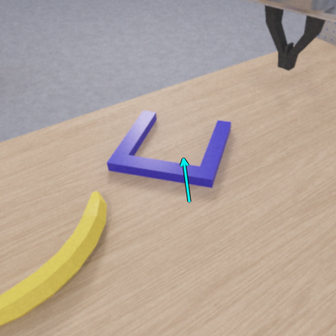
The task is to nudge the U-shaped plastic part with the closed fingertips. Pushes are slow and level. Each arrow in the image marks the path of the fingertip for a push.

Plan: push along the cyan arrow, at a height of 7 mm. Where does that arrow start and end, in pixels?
From (189, 201) to (183, 159)

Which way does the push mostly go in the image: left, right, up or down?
up

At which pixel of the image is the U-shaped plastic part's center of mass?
(170, 151)

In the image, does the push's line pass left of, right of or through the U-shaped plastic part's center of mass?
Right of it

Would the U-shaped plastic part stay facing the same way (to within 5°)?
No
